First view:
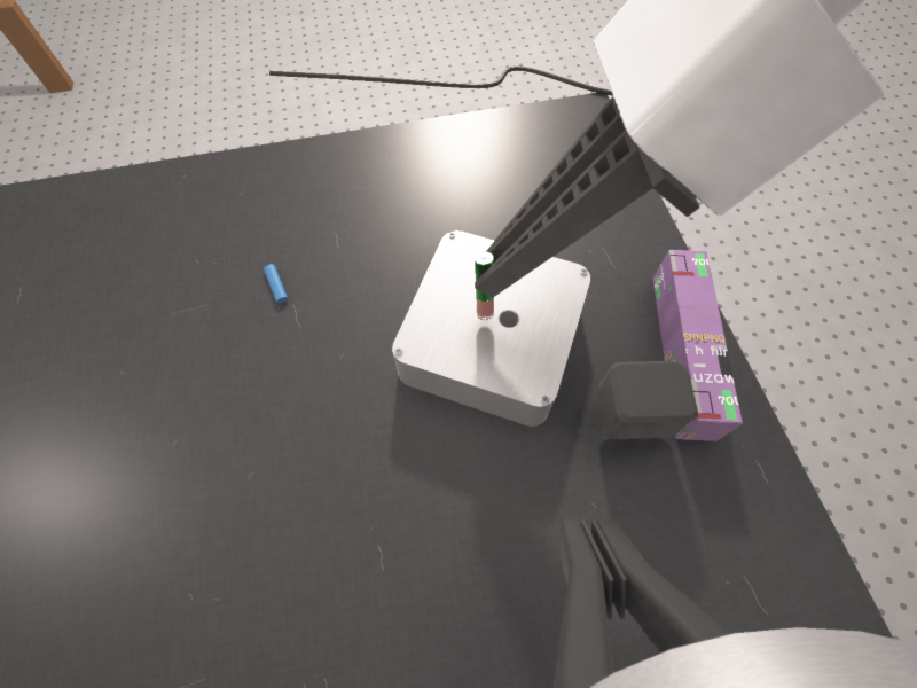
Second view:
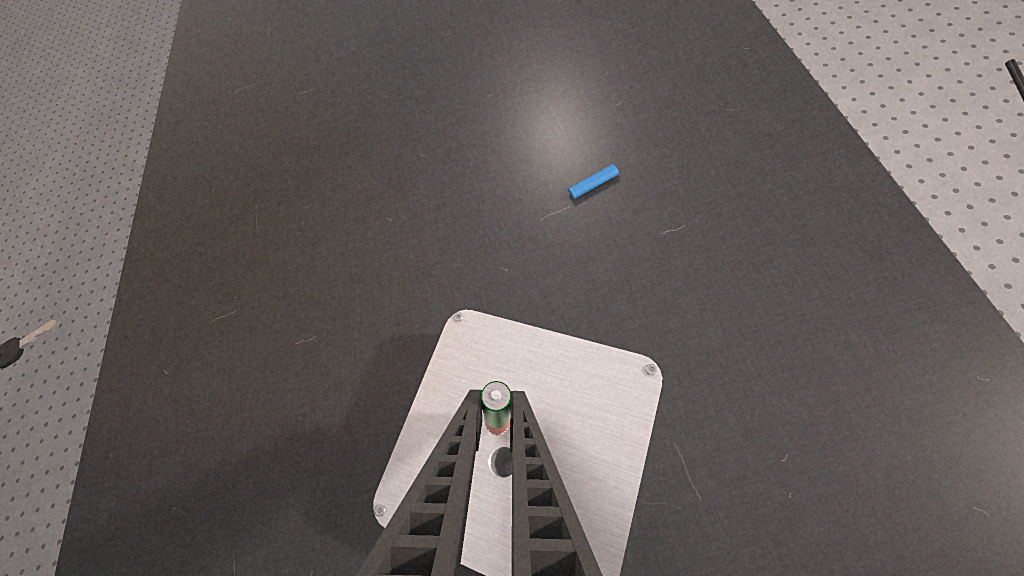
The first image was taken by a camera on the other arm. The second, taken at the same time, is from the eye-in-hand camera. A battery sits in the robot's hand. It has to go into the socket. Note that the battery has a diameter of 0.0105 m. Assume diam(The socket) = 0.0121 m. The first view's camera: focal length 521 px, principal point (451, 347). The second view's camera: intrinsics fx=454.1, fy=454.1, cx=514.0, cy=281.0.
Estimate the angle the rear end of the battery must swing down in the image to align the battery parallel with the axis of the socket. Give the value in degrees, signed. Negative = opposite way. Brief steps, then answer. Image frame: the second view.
Leading end at (497, 422)
30 mm back along its center line: (496, 405)
If it were straight, that would be at (477, 410)
The difference has a component of 4.7 px up in the image
At about 2.78 px/mm, that's 4.7 / 2.78 = 1.7 mm
Its rear end leans asin(1.7 / 30) = 3° that way, so its leading end points down in the image
Final answer: +3
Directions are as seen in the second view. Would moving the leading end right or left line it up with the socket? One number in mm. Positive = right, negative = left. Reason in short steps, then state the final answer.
Leading end at (497, 422), socket at (503, 461)
Gap along the axis ≈ 6.9 mm
Pushed straight in, it lands at (501, 425)
Its miss has a component of 2.8 px left
Scale that way ≈ 2.25 px/mm
Offset = 2.8 / 2.25 = 1.2 mm
Final answer: +1.2
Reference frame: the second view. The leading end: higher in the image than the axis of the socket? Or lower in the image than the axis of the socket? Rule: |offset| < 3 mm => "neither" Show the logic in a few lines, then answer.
Leading end at (497, 422), socket at (503, 461)
Gap along the axis ≈ 6.9 mm
Pushed straight in, it lands at (501, 425)
Its miss has a component of 36.9 px up in the image
Scale that way ≈ 2.44 px/mm
Offset = 36.9 / 2.44 = 15.1 mm
Final answer: higher
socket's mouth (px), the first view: (509, 318)
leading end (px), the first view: (485, 314)
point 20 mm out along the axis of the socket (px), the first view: (511, 301)
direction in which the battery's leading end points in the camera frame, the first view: [0.07, 0.66, 0.75]
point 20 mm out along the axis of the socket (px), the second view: (491, 458)
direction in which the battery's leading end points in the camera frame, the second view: [-0.02, 0.48, 0.88]
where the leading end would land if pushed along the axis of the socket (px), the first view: (484, 320)
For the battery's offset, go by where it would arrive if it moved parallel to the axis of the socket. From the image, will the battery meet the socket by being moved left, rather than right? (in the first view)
No
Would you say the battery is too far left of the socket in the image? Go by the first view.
Yes
